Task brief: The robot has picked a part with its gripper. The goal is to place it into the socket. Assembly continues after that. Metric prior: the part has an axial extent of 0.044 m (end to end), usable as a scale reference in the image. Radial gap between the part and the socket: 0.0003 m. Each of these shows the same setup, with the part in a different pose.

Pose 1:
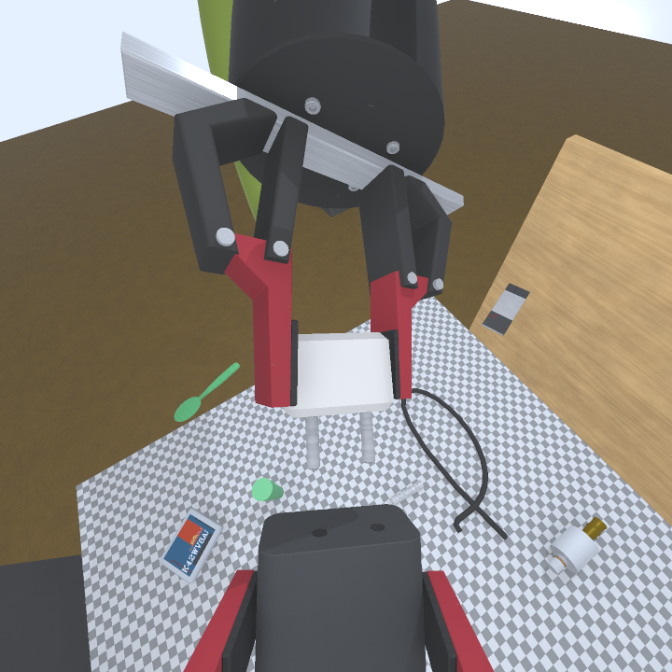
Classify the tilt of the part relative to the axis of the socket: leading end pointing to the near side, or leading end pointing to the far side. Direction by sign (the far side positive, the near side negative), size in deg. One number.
-1
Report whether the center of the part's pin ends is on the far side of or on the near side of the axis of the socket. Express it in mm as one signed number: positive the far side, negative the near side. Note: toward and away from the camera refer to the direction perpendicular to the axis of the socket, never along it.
1

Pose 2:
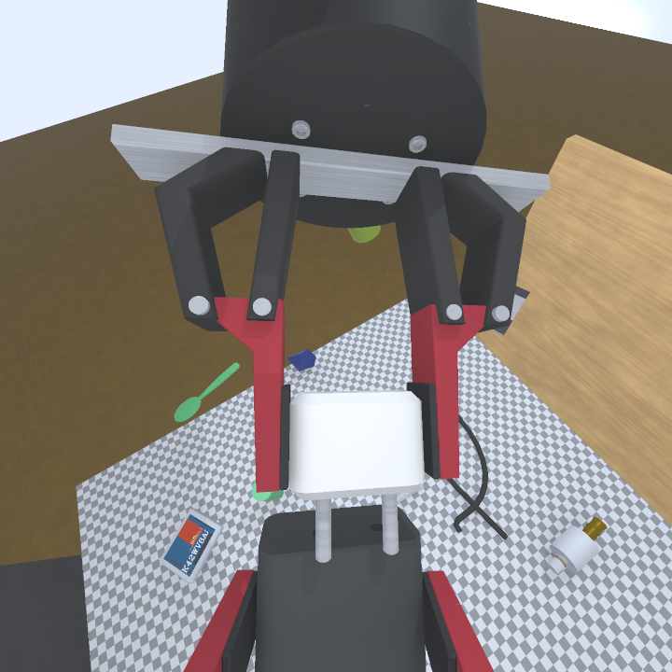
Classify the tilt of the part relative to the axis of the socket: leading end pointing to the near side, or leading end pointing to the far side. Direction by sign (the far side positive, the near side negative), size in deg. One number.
0
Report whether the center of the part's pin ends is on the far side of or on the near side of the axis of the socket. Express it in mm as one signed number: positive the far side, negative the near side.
-14

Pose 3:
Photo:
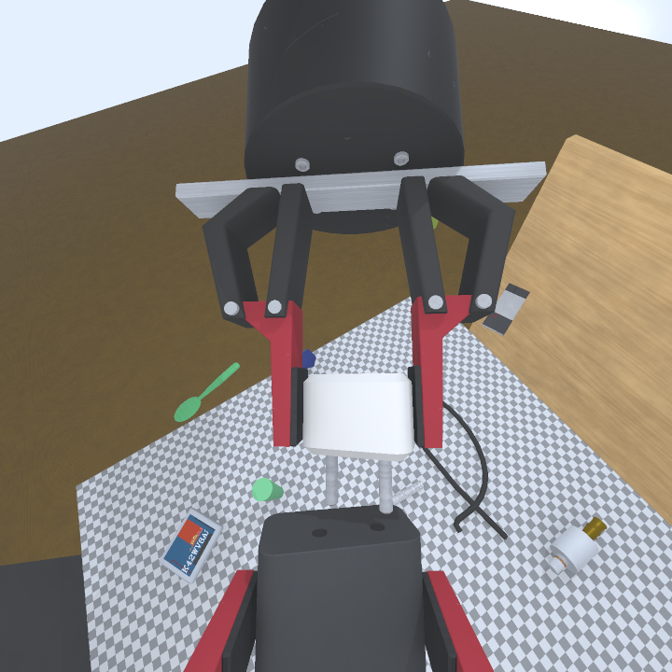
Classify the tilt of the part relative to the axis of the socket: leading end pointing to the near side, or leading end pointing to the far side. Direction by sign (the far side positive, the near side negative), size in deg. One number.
0
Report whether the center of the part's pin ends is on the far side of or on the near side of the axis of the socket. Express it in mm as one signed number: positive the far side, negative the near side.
2

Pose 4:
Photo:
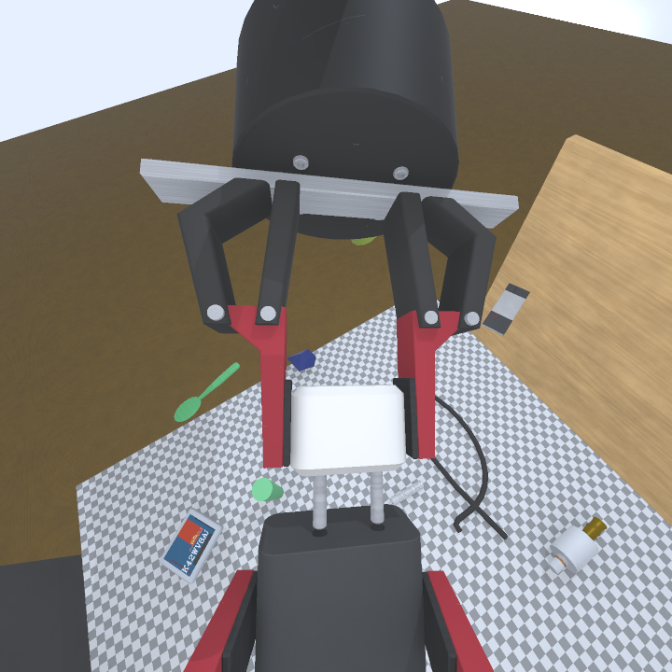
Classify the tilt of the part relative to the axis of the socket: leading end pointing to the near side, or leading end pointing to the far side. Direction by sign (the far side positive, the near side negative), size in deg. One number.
0
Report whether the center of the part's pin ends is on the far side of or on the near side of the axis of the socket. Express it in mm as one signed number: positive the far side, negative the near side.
0

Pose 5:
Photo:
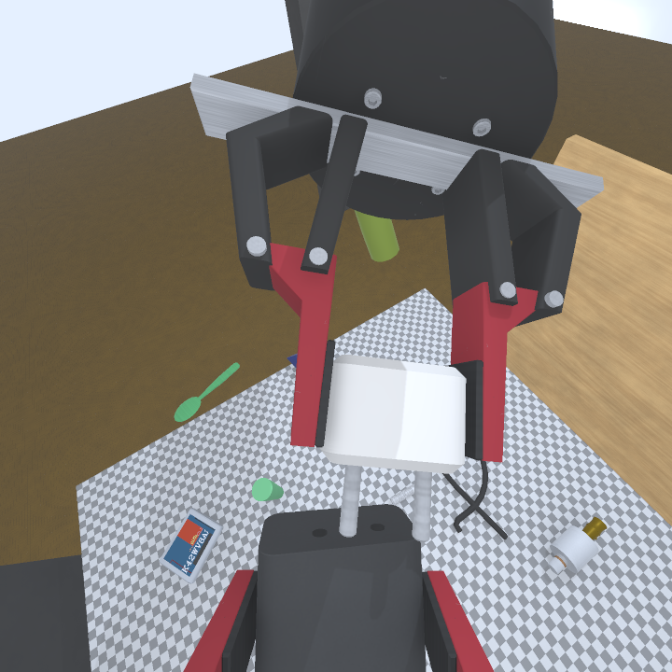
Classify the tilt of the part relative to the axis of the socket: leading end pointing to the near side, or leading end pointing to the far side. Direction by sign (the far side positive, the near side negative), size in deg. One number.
-5
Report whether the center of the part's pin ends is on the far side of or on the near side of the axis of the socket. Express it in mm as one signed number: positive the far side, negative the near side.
-22

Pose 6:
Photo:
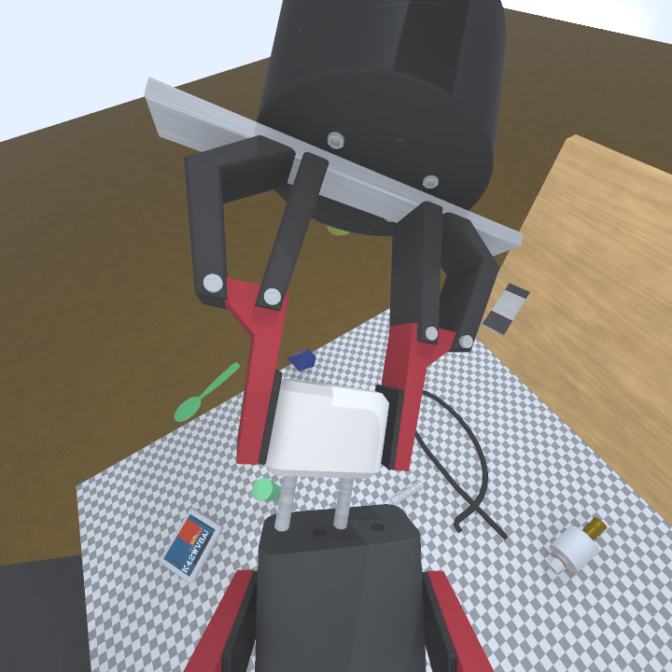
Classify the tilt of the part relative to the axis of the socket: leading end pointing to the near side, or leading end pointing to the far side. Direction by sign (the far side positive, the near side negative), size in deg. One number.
2
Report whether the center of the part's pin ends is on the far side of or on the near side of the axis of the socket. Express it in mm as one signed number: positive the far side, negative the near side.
-3

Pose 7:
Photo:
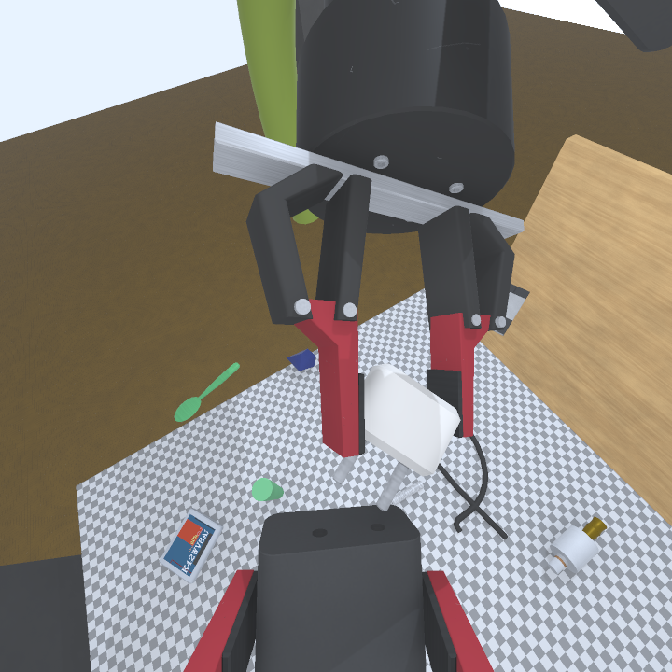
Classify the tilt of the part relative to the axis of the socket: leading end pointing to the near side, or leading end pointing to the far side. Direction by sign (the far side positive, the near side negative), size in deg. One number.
-8
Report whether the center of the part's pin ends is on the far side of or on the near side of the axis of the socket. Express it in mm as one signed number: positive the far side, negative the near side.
7

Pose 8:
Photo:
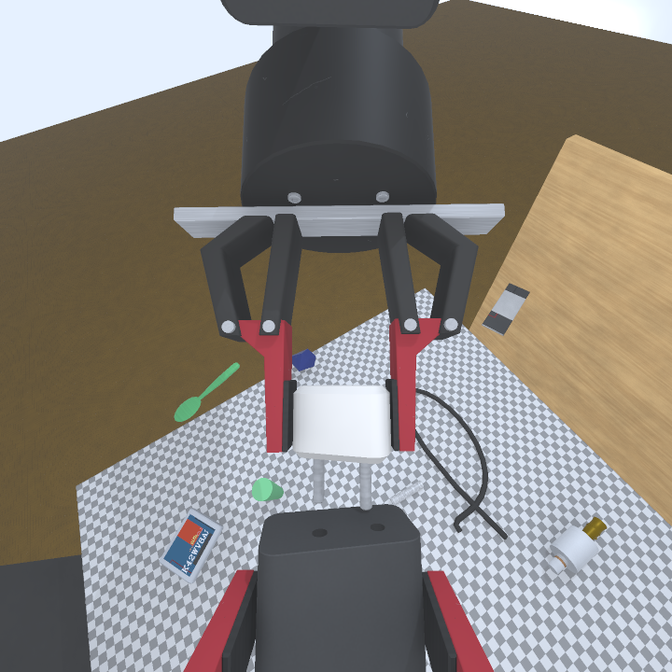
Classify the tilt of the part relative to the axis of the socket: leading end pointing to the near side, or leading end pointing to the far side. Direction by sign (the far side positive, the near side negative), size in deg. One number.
0
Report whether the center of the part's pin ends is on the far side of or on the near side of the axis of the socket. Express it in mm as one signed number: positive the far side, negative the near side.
16
